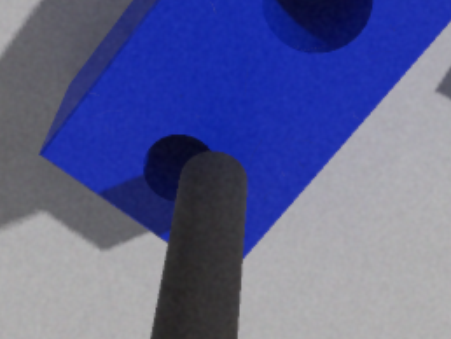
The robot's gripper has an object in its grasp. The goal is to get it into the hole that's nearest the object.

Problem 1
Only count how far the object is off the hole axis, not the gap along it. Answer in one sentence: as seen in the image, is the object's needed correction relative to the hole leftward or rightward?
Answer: Its needed correction is leftward.
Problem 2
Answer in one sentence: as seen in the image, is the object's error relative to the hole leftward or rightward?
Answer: Its error is rightward.
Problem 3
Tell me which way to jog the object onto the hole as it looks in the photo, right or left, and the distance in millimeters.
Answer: Left, 5.0 millimeters
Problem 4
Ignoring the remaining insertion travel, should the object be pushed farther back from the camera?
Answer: No.
